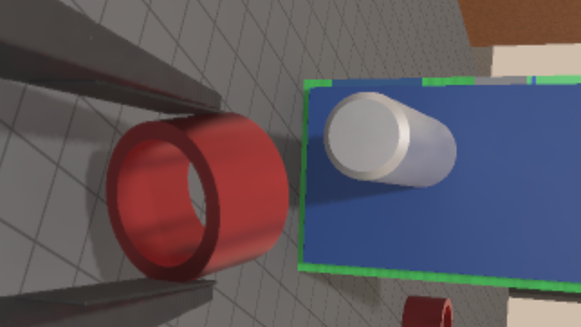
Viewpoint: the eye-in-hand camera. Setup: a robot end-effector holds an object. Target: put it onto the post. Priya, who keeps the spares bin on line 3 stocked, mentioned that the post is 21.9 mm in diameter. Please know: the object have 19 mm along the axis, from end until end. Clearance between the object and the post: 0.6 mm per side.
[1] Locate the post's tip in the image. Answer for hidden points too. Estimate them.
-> (363, 135)

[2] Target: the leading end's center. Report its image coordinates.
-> (230, 186)

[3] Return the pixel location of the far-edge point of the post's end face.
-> (329, 129)

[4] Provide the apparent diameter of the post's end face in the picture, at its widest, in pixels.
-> 73 px

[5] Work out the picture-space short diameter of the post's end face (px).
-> 70 px

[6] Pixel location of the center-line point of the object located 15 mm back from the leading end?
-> (175, 199)

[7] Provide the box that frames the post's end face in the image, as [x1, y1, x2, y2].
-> [328, 99, 399, 171]

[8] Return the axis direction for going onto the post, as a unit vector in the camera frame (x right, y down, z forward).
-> [0.41, 0.08, 0.91]

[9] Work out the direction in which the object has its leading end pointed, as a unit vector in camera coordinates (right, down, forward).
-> [0.66, -0.11, 0.74]

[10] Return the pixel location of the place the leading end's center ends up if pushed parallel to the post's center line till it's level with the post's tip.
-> (317, 192)

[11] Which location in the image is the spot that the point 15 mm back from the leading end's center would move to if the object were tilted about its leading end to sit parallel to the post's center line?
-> (195, 184)

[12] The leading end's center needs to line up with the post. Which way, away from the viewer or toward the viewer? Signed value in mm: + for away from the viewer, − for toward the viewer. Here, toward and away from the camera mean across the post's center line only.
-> -9.2

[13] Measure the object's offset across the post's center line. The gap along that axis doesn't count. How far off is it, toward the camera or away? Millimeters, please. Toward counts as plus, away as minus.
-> -9.2 mm

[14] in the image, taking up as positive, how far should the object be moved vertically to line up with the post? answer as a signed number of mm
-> +16.0 mm

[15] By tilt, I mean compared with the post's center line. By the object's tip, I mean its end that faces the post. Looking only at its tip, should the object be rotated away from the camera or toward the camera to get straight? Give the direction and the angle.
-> Away from the camera, 16°

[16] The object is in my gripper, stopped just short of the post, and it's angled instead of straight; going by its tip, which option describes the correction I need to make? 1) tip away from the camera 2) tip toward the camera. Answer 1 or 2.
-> 1

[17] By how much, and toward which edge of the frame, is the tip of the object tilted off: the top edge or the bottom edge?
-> 13° toward the top edge

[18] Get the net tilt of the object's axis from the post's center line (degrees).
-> 21 degrees
